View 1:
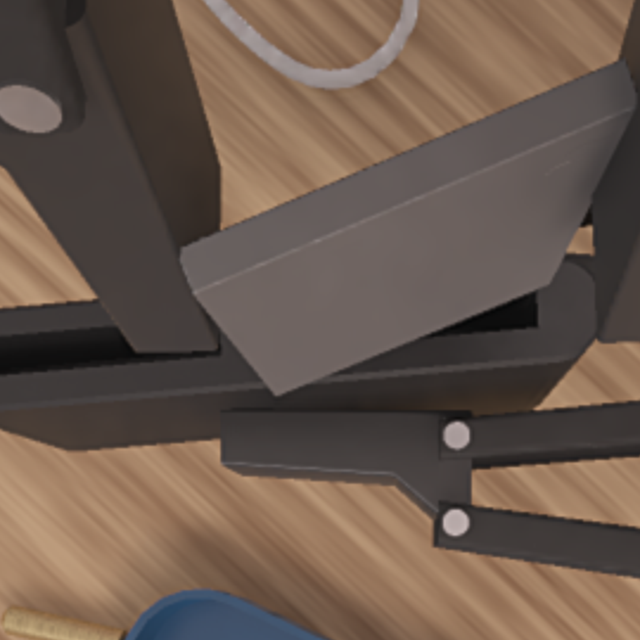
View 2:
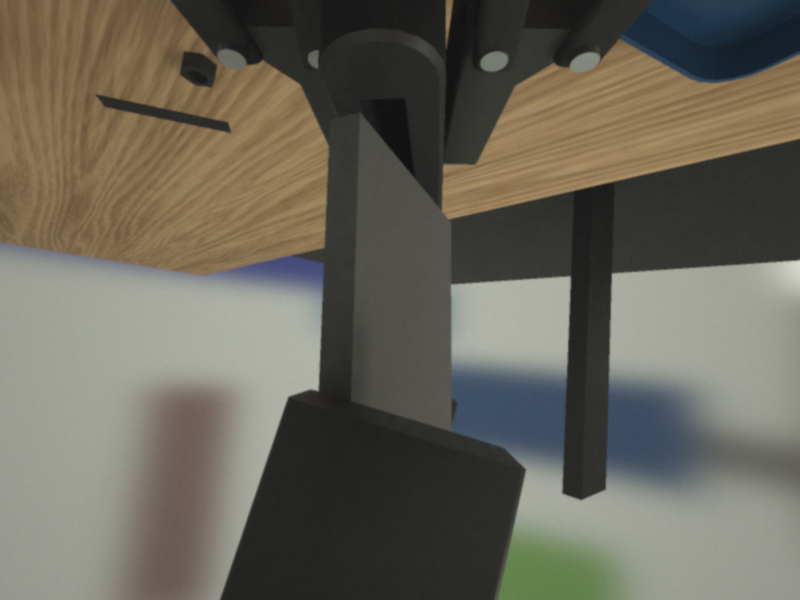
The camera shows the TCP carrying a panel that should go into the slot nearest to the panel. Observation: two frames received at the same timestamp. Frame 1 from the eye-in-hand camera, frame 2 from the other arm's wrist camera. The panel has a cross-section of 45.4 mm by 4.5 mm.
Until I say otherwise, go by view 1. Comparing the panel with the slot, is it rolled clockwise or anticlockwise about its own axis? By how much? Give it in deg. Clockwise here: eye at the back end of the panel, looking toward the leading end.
17 deg anticlockwise
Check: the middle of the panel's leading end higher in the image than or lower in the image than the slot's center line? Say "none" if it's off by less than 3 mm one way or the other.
none
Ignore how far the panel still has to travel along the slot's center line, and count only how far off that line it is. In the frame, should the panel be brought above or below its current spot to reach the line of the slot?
Above
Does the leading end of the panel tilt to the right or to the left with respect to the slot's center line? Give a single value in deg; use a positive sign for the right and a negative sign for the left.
0
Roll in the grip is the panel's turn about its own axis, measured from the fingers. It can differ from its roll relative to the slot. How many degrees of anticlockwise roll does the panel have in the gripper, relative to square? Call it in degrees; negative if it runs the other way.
21
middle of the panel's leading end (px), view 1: (406, 327)
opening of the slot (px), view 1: (388, 321)
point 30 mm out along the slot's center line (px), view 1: (383, 262)
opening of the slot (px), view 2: (398, 176)
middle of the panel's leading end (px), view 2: (406, 183)
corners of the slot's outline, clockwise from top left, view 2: (359, 99), (405, 97), (420, 218), (395, 218)
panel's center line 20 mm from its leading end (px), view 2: (405, 292)
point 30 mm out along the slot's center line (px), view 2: (396, 334)
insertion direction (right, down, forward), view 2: [0.01, -0.99, 0.14]
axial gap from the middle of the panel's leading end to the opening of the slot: 2.6 mm
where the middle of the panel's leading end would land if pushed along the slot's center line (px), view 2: (407, 170)
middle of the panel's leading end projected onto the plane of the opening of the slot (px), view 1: (406, 331)
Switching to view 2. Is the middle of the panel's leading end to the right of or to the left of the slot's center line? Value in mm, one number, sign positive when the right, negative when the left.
1.5
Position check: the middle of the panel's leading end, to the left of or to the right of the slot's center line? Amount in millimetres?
1.5 mm right
